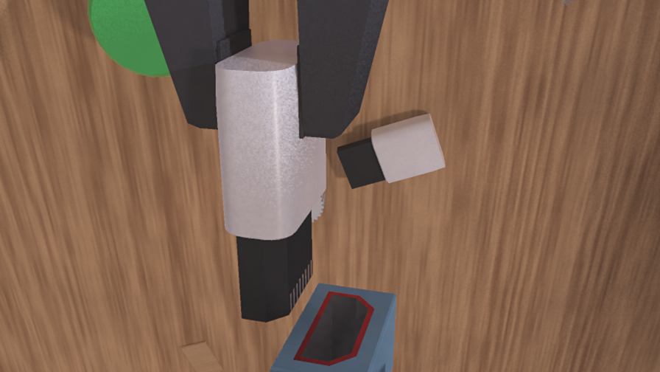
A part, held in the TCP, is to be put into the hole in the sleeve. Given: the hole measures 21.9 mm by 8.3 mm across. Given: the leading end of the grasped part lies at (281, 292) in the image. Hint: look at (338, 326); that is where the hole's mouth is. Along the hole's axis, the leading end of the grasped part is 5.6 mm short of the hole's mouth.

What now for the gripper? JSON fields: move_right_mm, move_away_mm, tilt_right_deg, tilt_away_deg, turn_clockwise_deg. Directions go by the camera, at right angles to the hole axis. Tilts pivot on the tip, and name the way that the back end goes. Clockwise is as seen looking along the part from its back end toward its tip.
{"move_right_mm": 10.9, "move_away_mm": -3.5, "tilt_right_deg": 1, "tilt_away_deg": 0, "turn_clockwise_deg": 0}

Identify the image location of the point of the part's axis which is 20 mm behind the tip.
(278, 195)

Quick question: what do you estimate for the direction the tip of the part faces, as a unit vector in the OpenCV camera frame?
[0.01, 0.93, 0.38]

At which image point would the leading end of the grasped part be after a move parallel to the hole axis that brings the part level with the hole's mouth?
(282, 317)

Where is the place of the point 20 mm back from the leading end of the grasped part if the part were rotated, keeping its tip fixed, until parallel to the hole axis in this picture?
(279, 195)
